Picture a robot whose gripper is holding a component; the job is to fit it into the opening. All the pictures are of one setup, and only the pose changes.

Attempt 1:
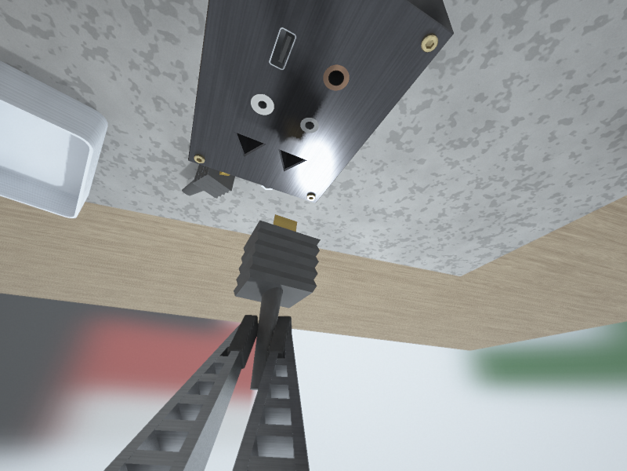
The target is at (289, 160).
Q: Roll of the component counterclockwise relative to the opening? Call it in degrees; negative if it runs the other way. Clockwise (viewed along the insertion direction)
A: 0
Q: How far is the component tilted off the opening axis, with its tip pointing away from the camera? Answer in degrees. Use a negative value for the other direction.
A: 1
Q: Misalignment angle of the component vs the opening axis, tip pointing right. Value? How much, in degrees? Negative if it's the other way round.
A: 2

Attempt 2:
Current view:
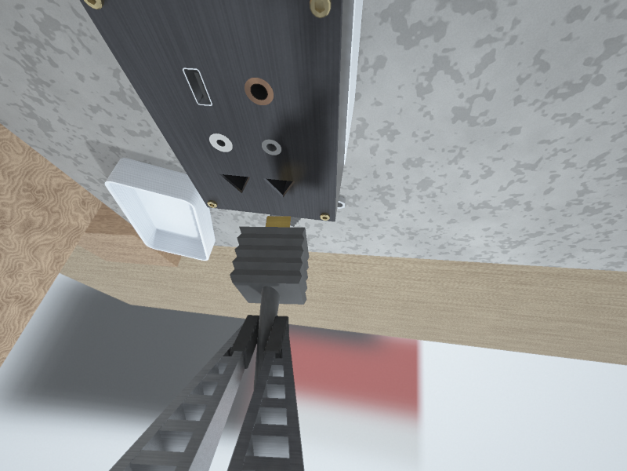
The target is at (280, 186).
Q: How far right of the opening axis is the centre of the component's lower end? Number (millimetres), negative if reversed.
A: 4.2
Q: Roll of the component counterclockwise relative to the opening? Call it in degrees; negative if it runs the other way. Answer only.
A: 0
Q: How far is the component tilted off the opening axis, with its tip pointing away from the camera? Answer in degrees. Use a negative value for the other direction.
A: 2
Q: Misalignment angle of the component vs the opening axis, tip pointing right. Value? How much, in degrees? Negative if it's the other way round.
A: -6

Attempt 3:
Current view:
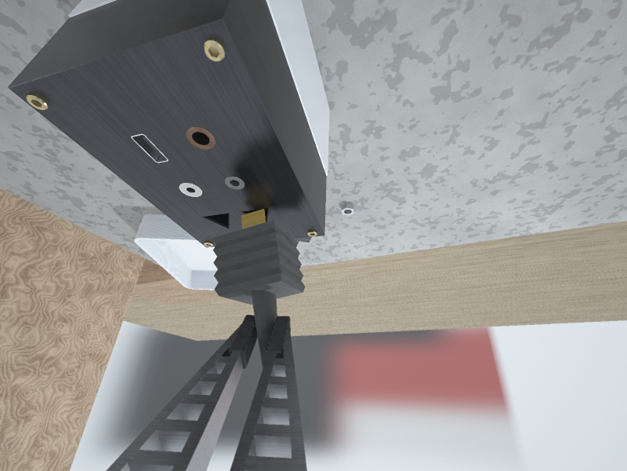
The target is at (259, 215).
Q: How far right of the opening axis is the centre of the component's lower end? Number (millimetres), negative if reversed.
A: -1.4
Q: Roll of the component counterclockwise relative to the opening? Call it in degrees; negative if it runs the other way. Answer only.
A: 1
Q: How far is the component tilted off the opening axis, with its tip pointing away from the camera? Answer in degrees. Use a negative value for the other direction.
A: -4
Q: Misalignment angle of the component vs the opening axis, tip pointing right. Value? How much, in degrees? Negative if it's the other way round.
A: -13

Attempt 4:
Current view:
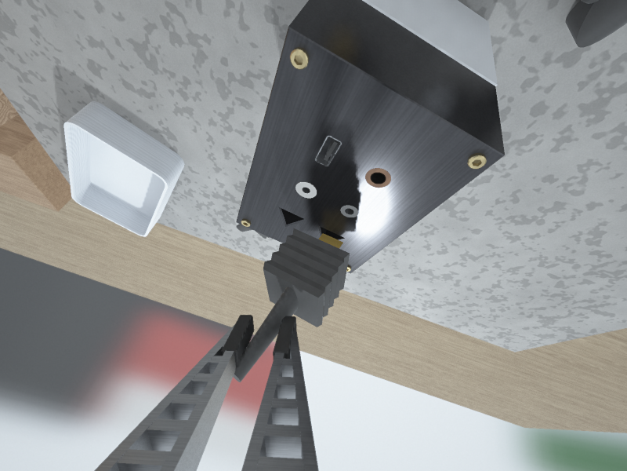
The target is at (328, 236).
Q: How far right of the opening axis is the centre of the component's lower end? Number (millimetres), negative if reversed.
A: 3.1
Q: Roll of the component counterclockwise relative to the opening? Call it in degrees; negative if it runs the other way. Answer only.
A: 23
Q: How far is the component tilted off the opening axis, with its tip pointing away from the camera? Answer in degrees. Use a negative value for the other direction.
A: 4
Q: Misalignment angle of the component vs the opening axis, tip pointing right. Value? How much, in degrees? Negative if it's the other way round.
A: 16

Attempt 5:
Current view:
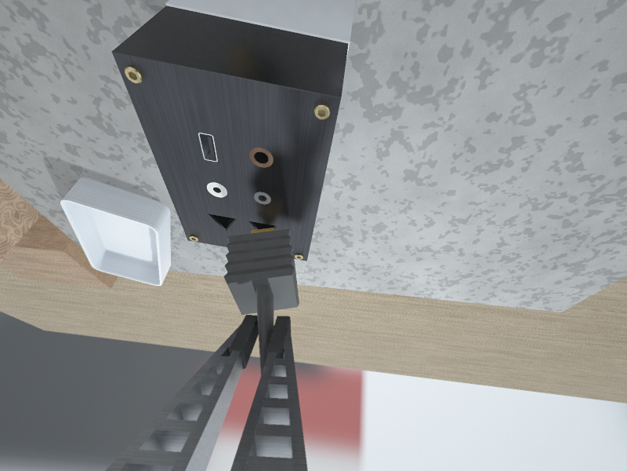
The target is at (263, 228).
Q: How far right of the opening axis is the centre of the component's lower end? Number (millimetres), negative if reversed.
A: 0.8
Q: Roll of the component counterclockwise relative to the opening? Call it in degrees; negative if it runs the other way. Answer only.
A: 9
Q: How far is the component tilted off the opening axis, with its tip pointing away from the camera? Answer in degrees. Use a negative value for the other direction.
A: 10
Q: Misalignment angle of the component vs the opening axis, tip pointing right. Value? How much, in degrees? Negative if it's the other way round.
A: -12

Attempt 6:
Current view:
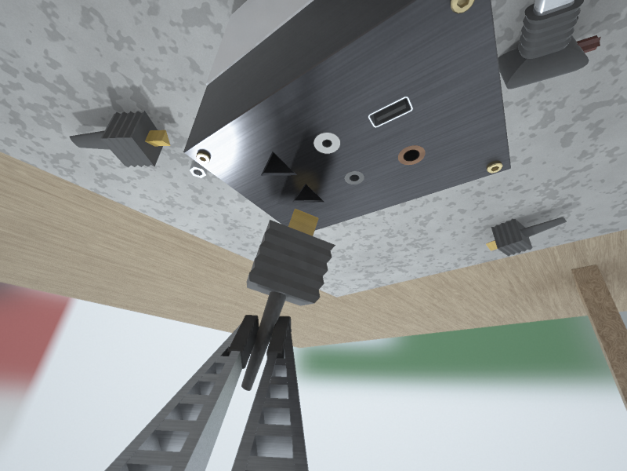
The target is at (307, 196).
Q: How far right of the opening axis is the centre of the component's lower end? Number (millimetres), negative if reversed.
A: -0.5
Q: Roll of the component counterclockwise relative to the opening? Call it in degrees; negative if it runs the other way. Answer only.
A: 39
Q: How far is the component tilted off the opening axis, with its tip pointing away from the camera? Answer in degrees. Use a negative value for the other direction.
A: -11
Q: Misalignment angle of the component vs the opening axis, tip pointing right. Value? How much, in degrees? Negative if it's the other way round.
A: 14

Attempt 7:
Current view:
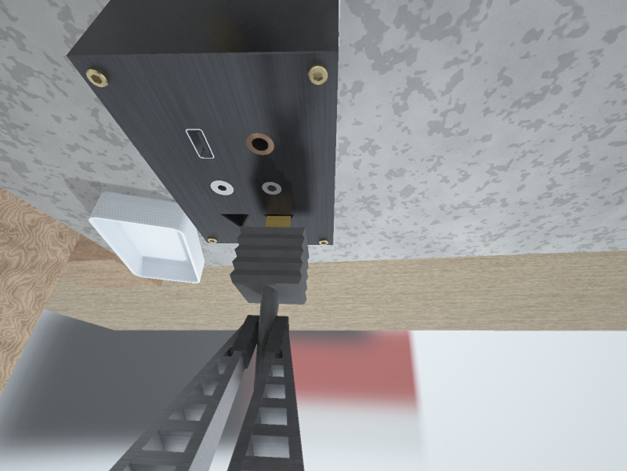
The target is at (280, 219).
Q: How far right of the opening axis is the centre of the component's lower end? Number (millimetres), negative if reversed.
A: 0.0
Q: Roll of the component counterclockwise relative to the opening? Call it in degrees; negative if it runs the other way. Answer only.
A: 0
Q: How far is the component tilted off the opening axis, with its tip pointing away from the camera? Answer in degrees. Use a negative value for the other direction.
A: 0
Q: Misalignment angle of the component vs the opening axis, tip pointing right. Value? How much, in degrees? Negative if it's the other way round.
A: 0

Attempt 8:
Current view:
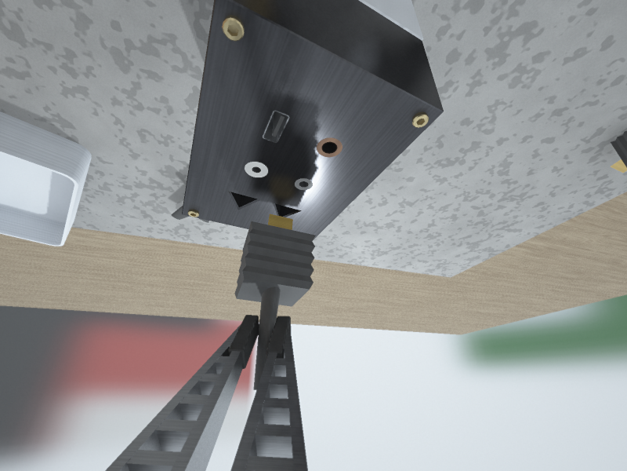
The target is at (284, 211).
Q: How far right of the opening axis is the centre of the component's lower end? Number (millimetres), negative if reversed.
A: -2.2
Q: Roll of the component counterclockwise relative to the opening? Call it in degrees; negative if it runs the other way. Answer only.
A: 7
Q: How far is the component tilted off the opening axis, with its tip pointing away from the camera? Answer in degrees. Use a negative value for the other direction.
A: 1
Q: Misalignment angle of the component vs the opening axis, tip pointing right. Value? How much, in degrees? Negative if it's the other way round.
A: 3
